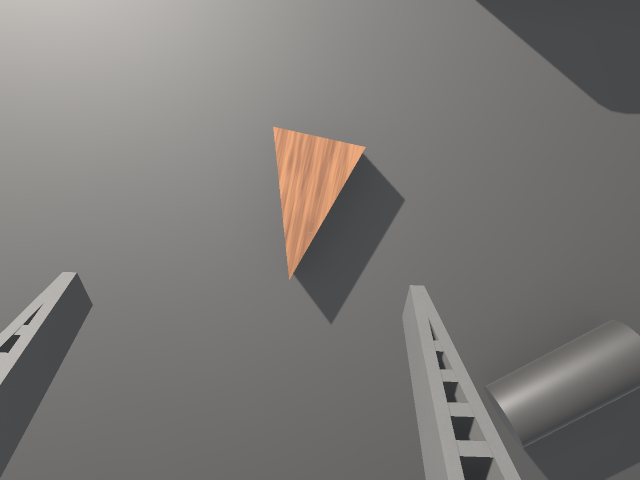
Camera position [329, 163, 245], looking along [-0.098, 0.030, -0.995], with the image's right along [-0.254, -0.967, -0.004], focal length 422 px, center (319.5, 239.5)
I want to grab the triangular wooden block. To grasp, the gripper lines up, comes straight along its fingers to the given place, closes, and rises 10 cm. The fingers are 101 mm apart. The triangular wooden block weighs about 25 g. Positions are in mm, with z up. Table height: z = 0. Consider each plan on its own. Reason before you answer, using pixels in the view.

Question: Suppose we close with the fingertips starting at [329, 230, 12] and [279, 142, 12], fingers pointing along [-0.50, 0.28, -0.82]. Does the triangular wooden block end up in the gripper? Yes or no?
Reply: Open fingertips: [205, 226] and [381, 273]
Their height above the table: 12 mm
Way in: clear.
The fingers overlap it by 18 mm from their tips.
Width at the pads: 19 mm
Once gripped, the pads press on it about 20° from head-on.
Weight: about 25 g
Center of mass: [309, 186]
The pads can hold that.
Answer: Yes

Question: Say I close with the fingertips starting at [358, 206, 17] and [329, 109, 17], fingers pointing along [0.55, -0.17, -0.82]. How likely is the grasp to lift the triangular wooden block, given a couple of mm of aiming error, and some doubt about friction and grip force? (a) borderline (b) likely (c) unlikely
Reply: Open fingertips: [230, 163] and [419, 170]
Their height above the table: 17 mm
Way in: clear.
The fingers overlap it by 12 mm from their tips.
Width at the pads: 44 mm
Once gripped, the pads press on it about 20° from head-on.
Weight: about 25 g
Center of mass: [309, 186]
The pads can hold that.
Answer: b

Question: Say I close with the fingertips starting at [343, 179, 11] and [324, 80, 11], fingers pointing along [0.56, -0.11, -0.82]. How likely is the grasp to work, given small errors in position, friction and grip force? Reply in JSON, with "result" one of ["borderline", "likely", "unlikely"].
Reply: Open fingertips: [288, 179] and [471, 166]
Their height above the table: 11 mm
Way in: a finger hits the triangular wooden block at [288, 211].
Answer: {"result": "unlikely"}

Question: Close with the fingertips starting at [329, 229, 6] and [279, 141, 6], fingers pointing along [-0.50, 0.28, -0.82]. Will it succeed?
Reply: Open fingertips: [209, 226] and [381, 271]
Their height above the table: 6 mm
Way in: clear.
The fingers overlap it by 25 mm from their tips.
Width at the pads: 22 mm
Once gripped, the pads press on it about 20° from head-on.
Weight: about 25 g
Center of mass: [309, 186]
The pads can hold that.
Answer: Yes.

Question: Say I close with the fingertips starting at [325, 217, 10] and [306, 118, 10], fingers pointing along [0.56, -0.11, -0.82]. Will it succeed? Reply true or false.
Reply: Open fingertips: [231, 228] and [411, 215]
Their height above the table: 10 mm
Way in: clear.
The fingers overlap it by 20 mm from their tips.
Width at the pads: 23 mm
Once gripped, the pads press on it about 20° from head-on.
Weight: about 25 g
Center of mass: [309, 186]
The pads can hold that.
Answer: true
